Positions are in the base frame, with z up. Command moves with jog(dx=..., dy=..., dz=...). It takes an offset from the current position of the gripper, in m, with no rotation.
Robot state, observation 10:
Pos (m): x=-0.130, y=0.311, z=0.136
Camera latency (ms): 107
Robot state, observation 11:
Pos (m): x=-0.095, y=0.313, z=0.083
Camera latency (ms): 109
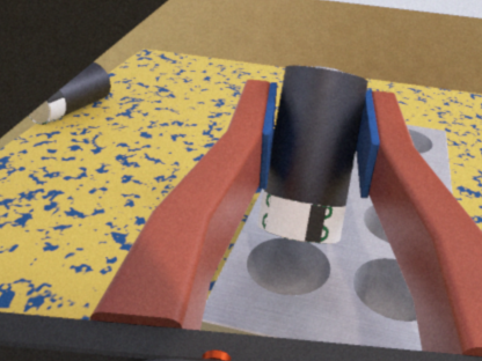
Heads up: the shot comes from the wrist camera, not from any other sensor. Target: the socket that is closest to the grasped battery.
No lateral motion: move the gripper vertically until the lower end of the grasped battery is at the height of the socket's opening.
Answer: jog(dx=0.000, dy=0.000, dz=-0.013)
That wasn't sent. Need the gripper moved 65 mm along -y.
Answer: jog(dx=0.000, dy=-0.065, dz=0.000)
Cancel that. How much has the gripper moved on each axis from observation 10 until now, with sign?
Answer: x=0.035, y=0.002, z=-0.053
